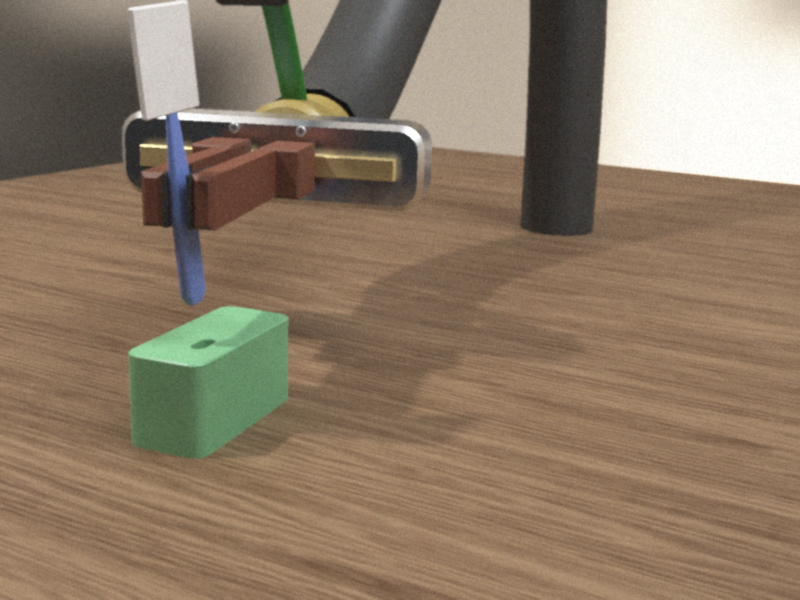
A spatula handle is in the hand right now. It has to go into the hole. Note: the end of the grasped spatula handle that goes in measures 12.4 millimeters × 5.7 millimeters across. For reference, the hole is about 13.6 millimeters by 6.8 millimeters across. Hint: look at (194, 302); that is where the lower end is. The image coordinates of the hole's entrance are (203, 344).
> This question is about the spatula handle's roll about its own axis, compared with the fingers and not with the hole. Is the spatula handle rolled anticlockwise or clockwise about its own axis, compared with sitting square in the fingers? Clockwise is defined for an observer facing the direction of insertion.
Clockwise
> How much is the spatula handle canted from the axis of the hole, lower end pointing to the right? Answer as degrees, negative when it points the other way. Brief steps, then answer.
Lower end at (194, 302)
50 mm back along its center line: (180, 182)
If it were straight, that would be at (192, 180)
The difference has a component of 12.2 px to the left
At about 2.61 px/mm, that's 12.2 / 2.61 = 4.7 mm
Its top leans asin(4.7 / 50) = 5° that way, so its lower end points to the right
=> 5
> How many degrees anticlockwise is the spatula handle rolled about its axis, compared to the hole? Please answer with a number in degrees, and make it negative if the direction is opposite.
-7
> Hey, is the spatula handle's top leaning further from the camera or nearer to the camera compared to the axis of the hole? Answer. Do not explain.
Nearer
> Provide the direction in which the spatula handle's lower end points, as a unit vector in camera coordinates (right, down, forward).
[0.04, 0.93, 0.36]
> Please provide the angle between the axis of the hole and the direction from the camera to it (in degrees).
72
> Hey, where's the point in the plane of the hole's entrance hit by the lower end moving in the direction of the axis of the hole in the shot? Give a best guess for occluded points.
(195, 343)
